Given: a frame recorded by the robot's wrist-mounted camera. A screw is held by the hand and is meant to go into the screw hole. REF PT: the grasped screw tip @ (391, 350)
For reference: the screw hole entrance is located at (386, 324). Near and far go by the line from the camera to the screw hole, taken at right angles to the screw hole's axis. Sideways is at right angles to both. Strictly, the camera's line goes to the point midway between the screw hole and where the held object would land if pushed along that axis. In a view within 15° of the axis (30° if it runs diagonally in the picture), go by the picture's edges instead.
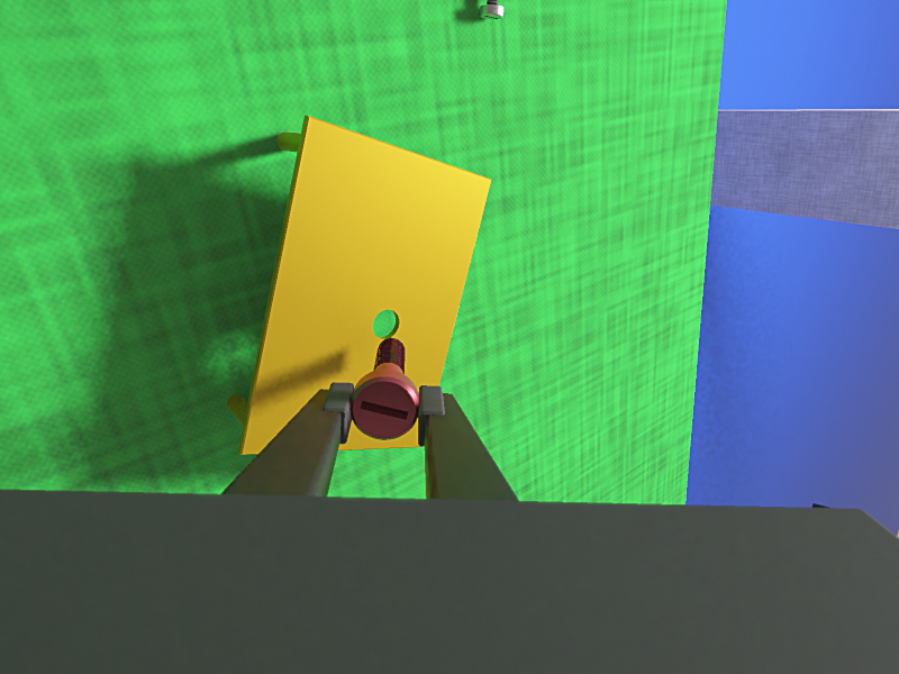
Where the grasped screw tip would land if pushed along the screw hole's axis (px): (379, 343)
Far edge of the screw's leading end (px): (401, 358)
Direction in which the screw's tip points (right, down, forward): [-0.06, -0.30, 0.95]

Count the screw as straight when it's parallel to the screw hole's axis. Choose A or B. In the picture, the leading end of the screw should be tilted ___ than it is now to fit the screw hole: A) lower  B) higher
A

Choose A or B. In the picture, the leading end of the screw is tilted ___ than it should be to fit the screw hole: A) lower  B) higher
B
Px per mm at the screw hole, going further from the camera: 2.8
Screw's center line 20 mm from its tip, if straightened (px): (431, 373)

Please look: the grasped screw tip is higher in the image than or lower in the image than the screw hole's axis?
Lower
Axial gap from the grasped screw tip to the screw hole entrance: 0.007 m

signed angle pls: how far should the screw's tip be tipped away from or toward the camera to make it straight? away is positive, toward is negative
-29°

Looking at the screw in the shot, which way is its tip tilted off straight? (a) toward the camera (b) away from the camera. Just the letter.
b
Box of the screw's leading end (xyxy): [377, 337, 404, 363]
